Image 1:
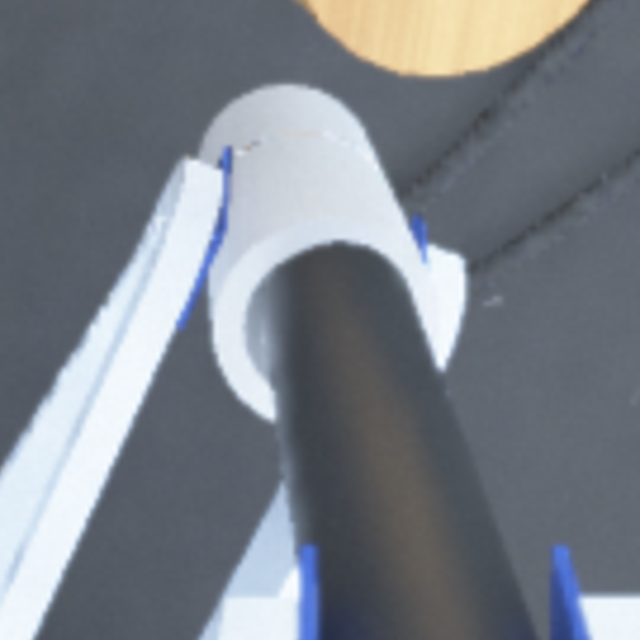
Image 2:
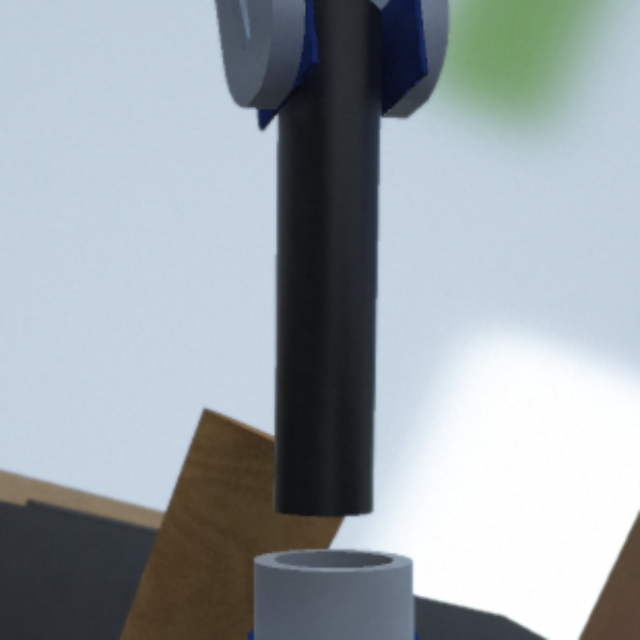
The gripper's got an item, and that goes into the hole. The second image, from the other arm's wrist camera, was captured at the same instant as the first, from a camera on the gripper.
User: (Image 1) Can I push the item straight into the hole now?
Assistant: Not yet. Tilt the item's rear end 2° to the near side, pivoting on its tip. Move the item 1.5 mm left and 4.3 mm to the far side. Then guide it straight in.
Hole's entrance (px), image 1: (327, 327)
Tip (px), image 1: (337, 312)
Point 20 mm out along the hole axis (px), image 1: (347, 397)
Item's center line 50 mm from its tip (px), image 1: (398, 553)
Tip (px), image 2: (323, 510)
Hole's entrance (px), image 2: (333, 559)
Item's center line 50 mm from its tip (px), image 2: (327, 201)
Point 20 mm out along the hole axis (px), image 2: (333, 434)
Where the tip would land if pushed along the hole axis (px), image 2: (323, 555)
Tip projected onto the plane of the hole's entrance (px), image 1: (330, 288)
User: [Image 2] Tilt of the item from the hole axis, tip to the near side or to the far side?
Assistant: Far side
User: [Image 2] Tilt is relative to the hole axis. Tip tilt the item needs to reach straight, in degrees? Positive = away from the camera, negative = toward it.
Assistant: -2°
